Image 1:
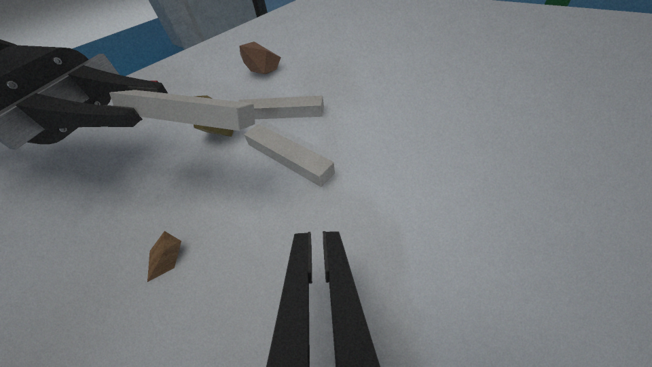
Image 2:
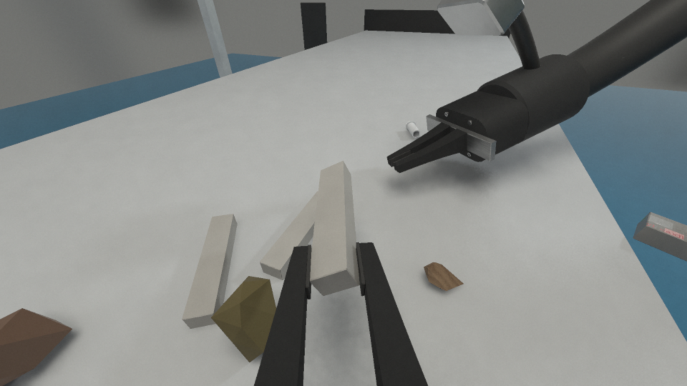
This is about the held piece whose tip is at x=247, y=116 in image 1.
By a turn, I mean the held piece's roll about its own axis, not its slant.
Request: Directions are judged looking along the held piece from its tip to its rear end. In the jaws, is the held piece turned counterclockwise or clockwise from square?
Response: clockwise
